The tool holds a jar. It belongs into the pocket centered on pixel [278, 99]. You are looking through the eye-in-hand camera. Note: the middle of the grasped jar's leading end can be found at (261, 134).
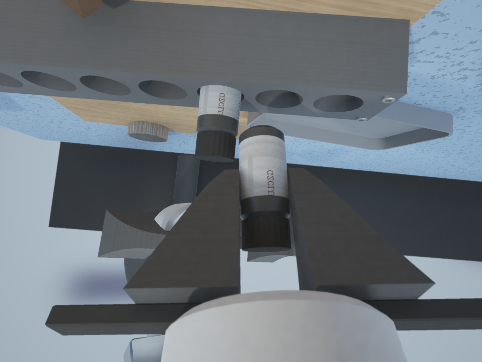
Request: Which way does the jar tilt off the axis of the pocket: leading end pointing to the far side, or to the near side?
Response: Far side

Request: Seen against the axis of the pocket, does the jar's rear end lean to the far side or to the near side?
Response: Near side

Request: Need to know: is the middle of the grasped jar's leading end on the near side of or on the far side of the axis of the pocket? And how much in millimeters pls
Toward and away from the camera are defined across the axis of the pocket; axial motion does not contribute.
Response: Near side, 12.0 mm
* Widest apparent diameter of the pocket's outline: 48 px
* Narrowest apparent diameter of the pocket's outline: 18 px
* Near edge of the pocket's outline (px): (280, 89)
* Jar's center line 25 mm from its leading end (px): (263, 183)
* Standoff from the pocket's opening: 22.3 mm
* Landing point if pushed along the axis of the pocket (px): (265, 89)
